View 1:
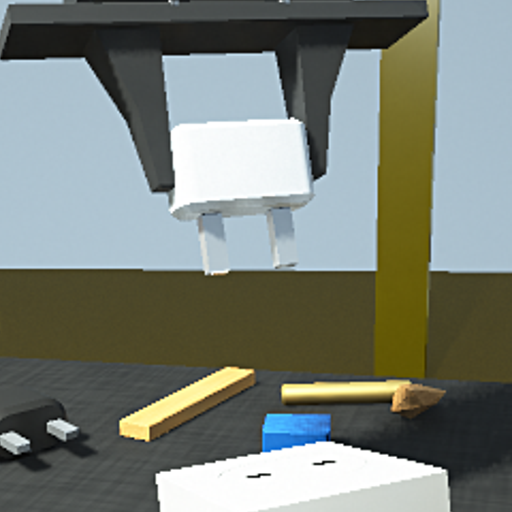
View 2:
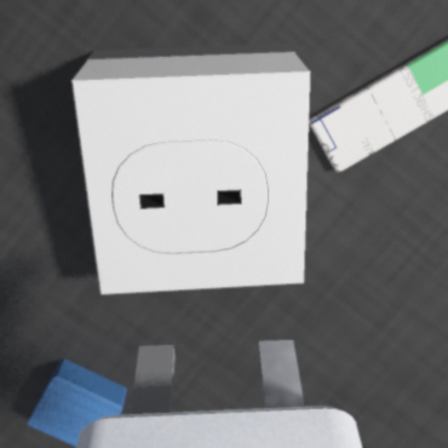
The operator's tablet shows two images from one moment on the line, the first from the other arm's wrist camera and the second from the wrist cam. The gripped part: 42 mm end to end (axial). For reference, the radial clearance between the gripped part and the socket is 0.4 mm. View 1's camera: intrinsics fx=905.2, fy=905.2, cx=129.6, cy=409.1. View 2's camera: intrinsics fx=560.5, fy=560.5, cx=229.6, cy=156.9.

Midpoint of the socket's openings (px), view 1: [291, 469]
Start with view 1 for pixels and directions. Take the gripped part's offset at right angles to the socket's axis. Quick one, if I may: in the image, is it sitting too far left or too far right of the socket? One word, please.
left
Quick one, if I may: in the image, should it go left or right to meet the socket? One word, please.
right
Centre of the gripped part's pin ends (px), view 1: [252, 270]
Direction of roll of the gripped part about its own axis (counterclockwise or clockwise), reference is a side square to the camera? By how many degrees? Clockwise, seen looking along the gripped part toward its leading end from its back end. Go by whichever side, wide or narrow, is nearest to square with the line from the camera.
25° counterclockwise
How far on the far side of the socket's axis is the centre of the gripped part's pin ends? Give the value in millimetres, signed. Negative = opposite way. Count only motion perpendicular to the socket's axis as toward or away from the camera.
-1.2
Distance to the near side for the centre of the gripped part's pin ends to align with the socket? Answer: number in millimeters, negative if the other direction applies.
-1.2
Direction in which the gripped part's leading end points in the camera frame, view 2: [-0.04, -0.49, 0.87]
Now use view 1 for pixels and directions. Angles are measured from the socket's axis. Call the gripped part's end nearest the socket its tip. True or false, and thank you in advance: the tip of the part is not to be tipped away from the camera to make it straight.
False
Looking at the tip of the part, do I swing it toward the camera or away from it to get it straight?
Away
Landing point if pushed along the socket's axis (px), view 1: [275, 471]
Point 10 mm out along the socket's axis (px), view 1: [288, 436]
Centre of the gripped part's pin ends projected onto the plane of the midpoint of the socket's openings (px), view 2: [208, 201]
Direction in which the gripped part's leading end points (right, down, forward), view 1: [0.14, 0.99, 0.00]
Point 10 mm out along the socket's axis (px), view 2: [190, 216]
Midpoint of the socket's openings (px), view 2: [190, 199]
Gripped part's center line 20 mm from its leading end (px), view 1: [242, 202]
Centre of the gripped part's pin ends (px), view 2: [216, 348]
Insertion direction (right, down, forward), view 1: [0.13, 0.98, 0.13]
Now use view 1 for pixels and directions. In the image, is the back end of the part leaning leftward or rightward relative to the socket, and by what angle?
Leftward, 2°
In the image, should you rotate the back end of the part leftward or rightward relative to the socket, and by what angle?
Rightward, 2°
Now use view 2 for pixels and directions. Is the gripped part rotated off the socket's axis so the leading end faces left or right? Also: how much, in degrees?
1° right
